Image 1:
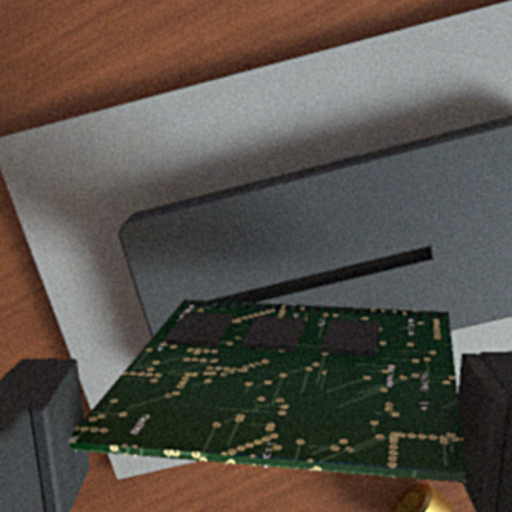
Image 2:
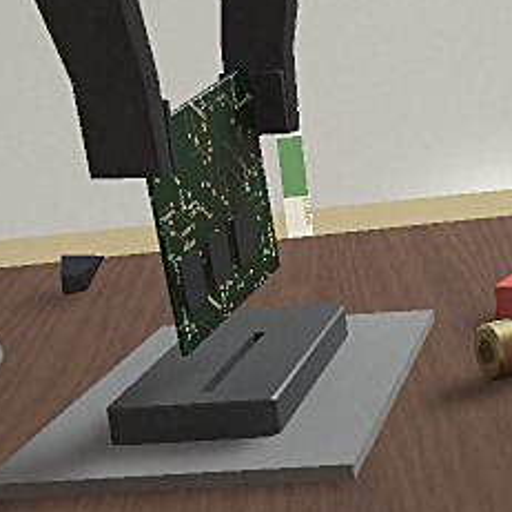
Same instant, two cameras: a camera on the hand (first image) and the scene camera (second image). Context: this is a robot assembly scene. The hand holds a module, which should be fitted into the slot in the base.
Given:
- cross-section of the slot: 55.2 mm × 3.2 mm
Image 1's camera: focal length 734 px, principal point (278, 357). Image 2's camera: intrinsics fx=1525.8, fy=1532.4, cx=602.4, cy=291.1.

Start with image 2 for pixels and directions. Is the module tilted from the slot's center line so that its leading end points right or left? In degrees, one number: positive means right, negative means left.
3

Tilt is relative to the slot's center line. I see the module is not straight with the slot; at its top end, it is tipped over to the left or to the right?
It is tipped to the left.

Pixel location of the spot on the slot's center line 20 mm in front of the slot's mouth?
(224, 286)

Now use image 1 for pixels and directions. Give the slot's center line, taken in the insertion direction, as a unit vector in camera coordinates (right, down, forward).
[-0.02, -0.37, 0.93]

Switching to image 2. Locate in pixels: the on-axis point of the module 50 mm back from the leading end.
(200, 126)

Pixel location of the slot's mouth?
(234, 360)

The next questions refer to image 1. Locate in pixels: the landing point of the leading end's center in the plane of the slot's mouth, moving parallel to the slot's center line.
(309, 289)

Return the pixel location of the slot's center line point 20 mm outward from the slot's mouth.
(313, 311)

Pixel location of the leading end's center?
(312, 308)

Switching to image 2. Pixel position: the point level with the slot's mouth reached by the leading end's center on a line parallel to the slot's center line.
(240, 359)

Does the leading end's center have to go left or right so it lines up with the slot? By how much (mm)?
Left, 1.5 mm

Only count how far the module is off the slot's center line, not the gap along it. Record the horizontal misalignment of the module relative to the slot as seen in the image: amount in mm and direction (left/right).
1.5 mm right

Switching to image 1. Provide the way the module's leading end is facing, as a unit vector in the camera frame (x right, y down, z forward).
[0.17, -0.41, 0.90]

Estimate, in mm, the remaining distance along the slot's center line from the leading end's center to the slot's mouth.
13.7 mm

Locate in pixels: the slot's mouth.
(307, 282)

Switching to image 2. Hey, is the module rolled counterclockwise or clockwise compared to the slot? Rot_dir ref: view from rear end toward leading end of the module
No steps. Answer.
Clockwise

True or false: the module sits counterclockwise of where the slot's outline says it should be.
False.

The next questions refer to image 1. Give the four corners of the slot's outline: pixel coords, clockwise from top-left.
(184, 305), (431, 245), (433, 259), (188, 319)

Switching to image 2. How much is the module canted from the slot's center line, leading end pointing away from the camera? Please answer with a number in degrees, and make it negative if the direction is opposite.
11

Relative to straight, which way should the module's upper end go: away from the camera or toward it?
Its upper end should go away from the camera.

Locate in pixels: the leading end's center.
(233, 309)

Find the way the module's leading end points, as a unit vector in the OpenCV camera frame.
[0.06, 0.91, 0.42]

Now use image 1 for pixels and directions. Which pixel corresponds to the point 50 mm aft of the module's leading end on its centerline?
(267, 433)
